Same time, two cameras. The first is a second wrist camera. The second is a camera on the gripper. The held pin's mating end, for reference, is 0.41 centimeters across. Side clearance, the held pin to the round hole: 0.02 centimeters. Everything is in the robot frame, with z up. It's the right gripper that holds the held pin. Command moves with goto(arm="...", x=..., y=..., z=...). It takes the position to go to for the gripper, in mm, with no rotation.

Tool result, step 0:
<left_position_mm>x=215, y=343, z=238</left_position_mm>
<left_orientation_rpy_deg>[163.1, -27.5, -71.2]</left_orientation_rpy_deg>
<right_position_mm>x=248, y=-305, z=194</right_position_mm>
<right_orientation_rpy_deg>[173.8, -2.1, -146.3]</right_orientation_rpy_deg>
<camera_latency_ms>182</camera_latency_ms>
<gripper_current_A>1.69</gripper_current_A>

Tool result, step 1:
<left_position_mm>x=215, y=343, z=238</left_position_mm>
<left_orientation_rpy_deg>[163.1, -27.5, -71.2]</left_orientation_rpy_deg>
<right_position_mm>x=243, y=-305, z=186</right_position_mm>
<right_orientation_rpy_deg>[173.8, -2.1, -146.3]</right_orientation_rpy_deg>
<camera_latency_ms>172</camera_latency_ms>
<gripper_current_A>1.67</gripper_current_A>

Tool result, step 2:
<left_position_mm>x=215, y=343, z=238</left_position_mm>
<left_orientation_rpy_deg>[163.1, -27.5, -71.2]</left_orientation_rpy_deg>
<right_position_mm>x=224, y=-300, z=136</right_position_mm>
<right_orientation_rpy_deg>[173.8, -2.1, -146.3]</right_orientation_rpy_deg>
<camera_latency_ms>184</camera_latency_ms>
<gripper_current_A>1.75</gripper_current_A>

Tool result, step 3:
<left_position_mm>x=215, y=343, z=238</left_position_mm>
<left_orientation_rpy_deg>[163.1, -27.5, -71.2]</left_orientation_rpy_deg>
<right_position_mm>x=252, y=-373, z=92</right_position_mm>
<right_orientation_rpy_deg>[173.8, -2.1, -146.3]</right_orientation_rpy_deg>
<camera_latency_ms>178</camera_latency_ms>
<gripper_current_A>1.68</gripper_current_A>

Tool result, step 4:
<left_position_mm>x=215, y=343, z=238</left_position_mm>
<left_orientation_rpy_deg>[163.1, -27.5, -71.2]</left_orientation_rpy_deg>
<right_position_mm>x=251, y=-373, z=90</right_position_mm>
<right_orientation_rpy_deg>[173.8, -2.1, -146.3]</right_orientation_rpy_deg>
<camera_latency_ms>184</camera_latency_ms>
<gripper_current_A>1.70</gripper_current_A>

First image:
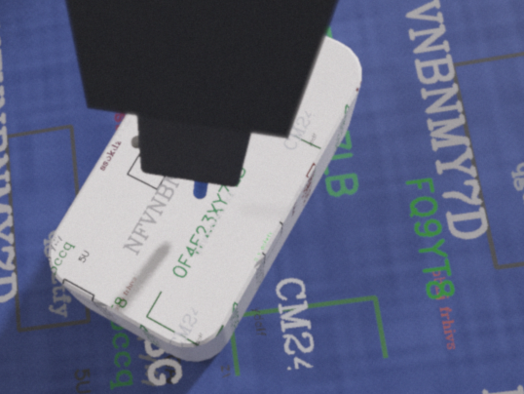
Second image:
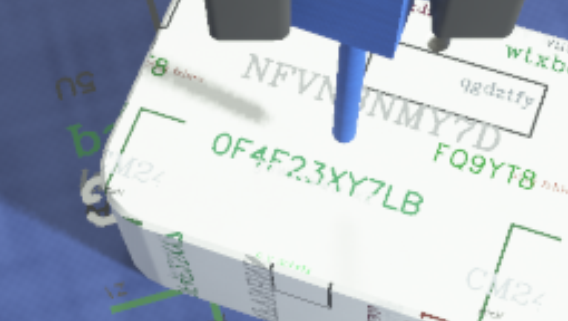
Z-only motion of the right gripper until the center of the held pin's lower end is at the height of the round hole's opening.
goto(arm="right", x=251, y=-373, z=81)
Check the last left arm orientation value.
[163.1, -27.5, -71.2]
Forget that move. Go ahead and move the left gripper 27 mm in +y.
goto(arm="left", x=215, y=370, z=238)
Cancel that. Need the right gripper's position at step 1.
x=243, y=-305, z=186
